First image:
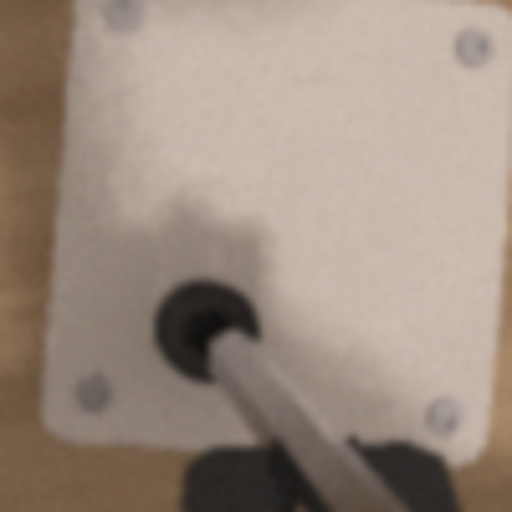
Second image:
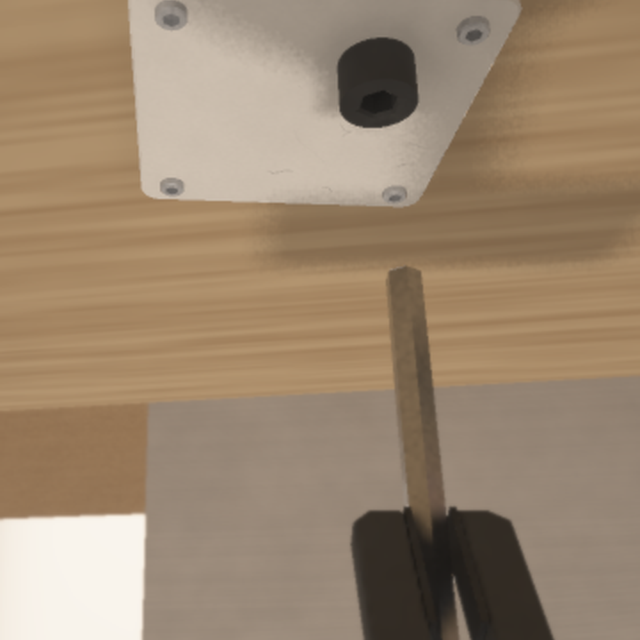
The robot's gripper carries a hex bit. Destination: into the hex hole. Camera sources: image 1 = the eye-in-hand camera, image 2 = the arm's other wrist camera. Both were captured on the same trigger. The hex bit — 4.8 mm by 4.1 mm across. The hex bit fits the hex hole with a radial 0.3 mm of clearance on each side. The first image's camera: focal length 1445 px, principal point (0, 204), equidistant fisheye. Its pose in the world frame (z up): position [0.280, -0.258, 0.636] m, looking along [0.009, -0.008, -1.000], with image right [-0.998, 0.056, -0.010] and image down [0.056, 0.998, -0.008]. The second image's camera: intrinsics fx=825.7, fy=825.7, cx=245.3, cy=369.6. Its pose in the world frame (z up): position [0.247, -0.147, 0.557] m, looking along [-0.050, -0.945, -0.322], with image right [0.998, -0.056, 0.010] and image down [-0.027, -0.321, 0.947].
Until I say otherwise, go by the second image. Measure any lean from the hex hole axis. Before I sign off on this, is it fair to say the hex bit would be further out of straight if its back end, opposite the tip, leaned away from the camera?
No

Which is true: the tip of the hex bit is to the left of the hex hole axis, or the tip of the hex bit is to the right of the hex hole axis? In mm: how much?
1.5 mm right

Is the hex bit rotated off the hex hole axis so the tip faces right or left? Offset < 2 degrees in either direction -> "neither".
neither

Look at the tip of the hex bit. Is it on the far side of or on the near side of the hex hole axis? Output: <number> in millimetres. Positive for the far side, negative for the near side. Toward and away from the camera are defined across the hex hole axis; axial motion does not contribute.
0.4

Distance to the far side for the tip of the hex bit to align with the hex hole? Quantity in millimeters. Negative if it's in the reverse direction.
-0.4
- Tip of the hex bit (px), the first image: (232, 355)
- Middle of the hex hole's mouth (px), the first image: (210, 332)
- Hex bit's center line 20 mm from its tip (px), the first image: (275, 410)
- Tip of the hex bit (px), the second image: (403, 274)
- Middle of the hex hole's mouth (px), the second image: (378, 104)
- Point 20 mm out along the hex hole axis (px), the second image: (388, 234)
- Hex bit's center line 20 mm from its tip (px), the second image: (416, 419)
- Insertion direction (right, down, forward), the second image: [-0.01, -0.95, 0.32]
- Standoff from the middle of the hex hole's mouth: 25.6 mm
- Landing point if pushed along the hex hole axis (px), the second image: (389, 105)
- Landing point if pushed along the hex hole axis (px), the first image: (195, 332)

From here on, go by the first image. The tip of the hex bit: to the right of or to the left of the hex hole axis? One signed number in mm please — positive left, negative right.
1.6

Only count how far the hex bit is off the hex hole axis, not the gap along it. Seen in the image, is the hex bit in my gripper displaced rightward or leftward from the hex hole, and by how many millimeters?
Leftward, 1.6 mm
